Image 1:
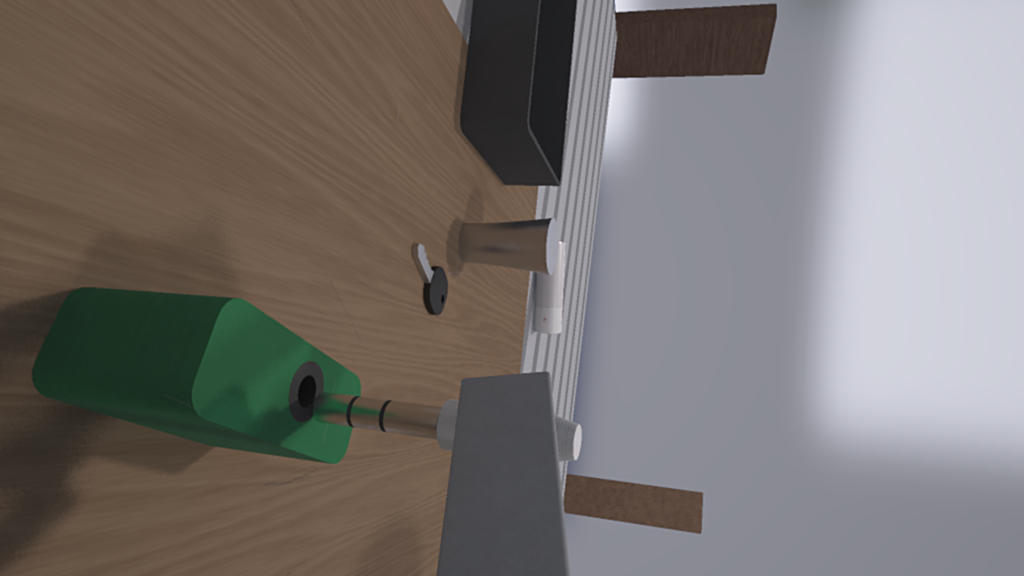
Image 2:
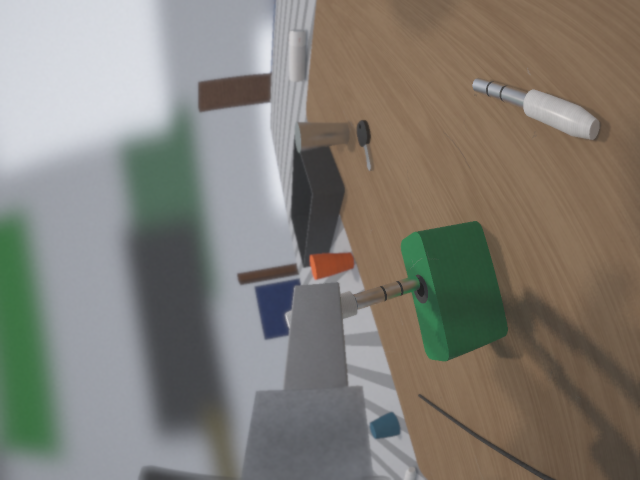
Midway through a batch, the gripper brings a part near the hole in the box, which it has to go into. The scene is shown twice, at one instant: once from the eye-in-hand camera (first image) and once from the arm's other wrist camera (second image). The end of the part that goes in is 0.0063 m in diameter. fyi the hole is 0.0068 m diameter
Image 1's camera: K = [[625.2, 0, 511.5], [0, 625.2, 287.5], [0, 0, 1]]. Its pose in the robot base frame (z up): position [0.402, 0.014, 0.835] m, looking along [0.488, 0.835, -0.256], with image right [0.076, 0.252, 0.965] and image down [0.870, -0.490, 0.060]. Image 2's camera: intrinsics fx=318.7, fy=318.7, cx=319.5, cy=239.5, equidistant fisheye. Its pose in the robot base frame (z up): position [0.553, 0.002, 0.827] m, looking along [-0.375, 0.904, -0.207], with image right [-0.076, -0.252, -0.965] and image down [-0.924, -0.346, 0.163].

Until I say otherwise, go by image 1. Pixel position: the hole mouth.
x=307, y=391
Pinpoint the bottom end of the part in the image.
x=318, y=406
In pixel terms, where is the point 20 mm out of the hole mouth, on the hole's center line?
x=395, y=401
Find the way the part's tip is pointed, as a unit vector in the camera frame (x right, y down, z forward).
[-0.94, -0.05, 0.33]
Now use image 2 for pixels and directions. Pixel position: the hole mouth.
x=420, y=289
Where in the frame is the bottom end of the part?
x=417, y=282
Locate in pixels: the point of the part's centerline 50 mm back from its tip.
x=302, y=317
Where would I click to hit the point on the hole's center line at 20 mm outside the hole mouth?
x=377, y=299
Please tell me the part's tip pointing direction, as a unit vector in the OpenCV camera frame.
[0.94, -0.22, 0.25]
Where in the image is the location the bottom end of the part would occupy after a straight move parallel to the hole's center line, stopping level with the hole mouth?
x=420, y=281
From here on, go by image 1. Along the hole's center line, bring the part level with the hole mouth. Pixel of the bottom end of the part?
x=311, y=405
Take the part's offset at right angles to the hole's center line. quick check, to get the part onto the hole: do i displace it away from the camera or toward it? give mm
toward the camera, 2.6 mm
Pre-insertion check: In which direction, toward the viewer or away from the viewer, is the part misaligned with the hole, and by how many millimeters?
Away from the viewer, 2.6 mm
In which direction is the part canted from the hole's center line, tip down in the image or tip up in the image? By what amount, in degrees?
up, 1°
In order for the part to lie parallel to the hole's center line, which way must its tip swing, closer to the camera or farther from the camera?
closer
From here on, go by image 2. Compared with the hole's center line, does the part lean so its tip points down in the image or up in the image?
up
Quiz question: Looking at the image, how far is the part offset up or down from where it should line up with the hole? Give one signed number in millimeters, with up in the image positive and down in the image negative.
+3.2 mm
